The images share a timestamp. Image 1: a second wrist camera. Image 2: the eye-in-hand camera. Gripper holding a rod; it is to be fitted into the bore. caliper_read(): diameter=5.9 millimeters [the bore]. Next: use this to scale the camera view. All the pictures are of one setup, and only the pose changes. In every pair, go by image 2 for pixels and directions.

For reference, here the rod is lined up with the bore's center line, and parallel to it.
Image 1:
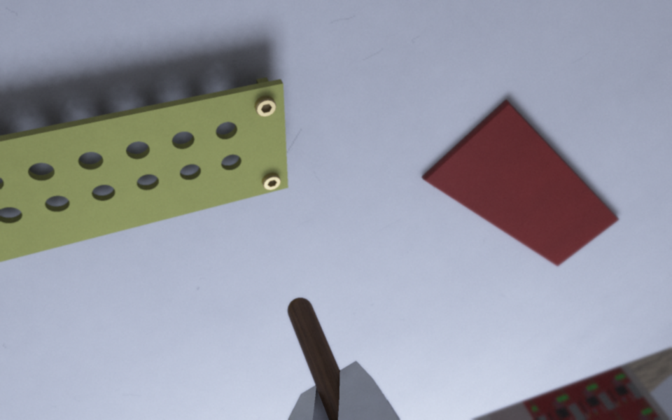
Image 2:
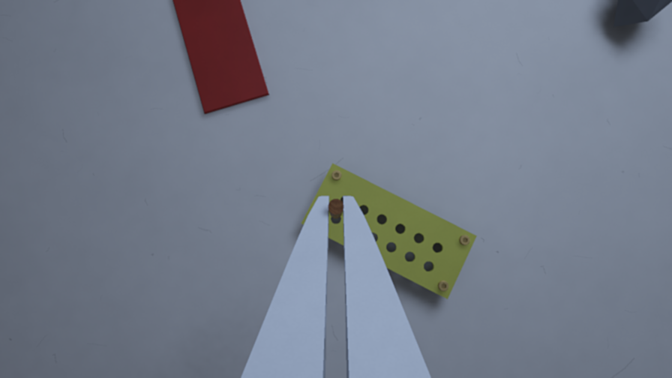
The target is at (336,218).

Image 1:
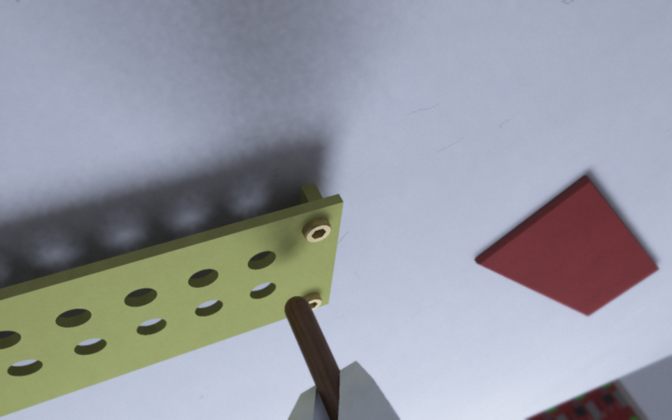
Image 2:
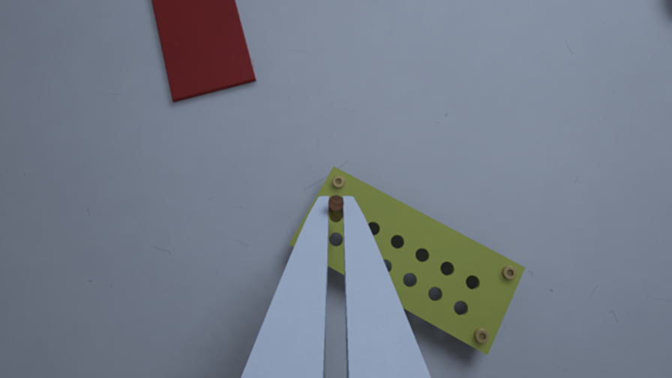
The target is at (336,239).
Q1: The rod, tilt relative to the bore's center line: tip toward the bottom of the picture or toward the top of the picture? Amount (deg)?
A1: down, 1°
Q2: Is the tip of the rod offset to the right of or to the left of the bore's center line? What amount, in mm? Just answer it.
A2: left, 0.1 mm
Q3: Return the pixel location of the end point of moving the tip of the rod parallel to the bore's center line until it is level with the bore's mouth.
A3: (335,218)
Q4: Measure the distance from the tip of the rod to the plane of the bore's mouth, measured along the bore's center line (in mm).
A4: 6.1 mm

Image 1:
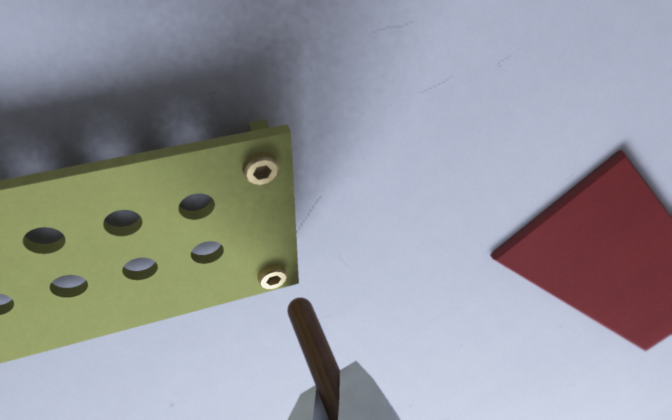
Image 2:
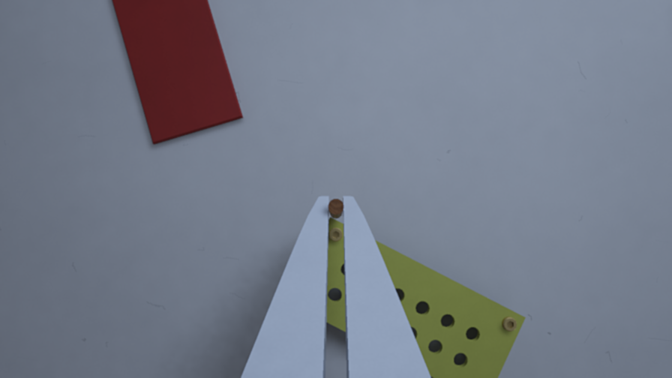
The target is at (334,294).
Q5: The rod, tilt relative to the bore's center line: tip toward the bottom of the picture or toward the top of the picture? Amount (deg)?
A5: down, 3°
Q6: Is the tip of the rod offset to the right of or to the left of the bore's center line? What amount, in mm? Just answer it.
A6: right, 0.4 mm
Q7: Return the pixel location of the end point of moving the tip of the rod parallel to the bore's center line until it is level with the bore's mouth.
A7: (335,212)
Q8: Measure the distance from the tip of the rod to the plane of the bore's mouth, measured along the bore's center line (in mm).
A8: 2.0 mm

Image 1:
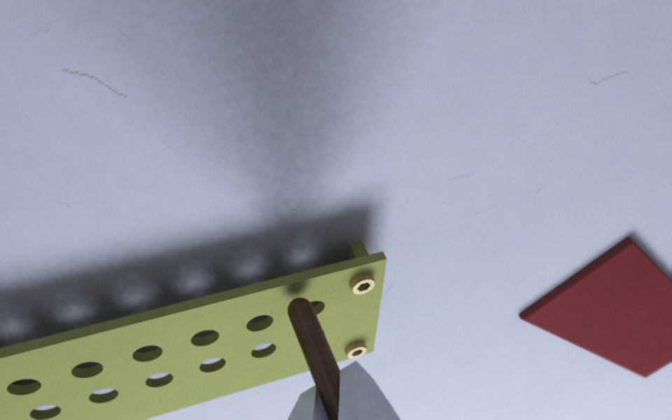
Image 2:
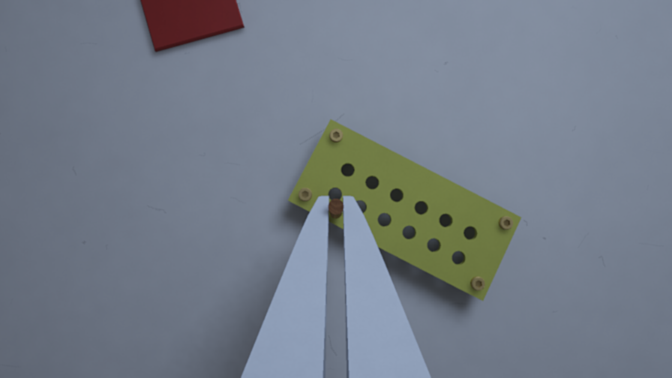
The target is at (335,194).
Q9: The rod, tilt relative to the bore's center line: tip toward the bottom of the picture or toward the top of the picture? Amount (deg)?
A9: down, 2°
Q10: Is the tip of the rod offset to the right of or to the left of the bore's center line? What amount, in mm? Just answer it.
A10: right, 0.3 mm
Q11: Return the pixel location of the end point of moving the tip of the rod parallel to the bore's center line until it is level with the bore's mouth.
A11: (335,212)
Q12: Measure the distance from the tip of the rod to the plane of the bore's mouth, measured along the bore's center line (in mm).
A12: 1.1 mm

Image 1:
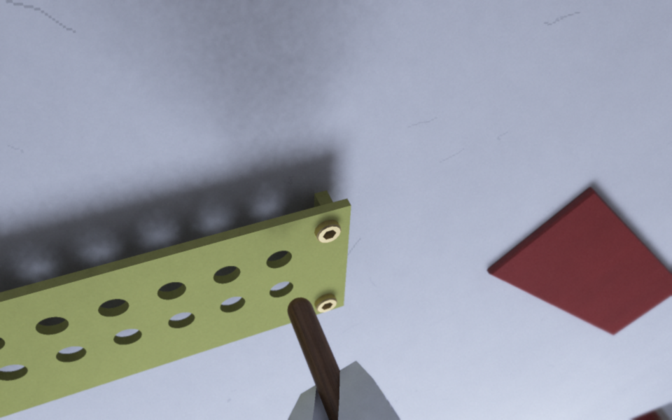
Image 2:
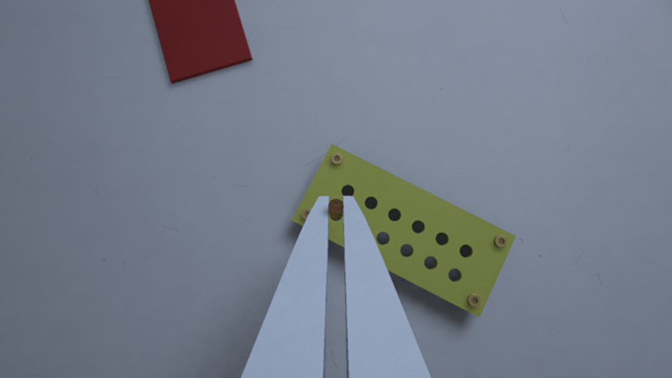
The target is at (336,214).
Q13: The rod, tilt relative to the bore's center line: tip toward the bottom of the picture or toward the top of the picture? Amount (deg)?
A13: 0°
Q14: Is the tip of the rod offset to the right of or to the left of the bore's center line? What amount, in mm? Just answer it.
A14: 0.0 mm
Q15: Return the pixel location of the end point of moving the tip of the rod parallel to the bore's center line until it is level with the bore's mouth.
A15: (335,214)
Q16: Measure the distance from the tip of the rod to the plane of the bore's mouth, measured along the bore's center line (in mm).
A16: 11.2 mm

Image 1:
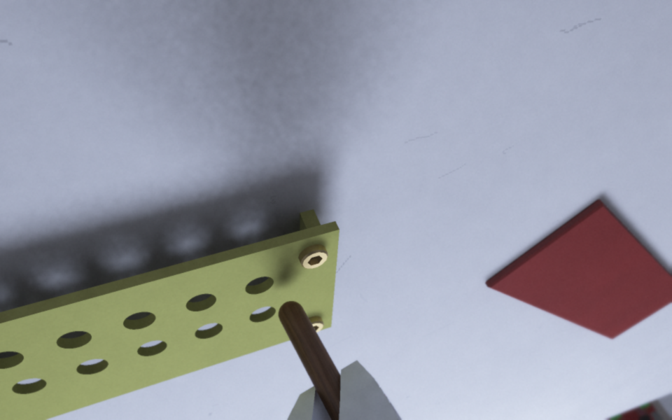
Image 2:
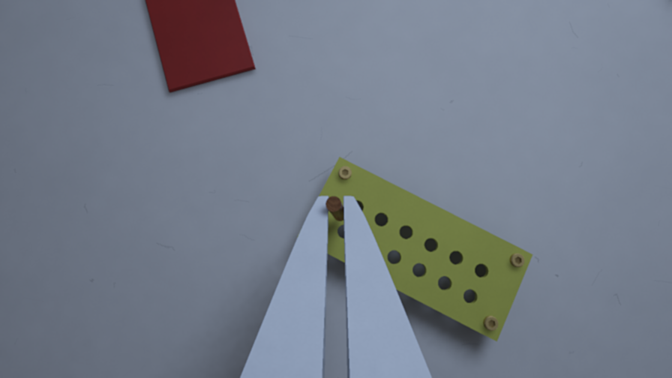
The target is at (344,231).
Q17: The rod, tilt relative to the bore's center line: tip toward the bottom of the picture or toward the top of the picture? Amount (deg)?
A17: down, 2°
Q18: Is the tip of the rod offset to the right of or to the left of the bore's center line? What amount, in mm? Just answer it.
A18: left, 1.7 mm
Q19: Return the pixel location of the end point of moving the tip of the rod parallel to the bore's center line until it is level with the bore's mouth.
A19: (340,216)
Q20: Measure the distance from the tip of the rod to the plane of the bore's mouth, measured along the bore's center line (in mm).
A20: 3.0 mm
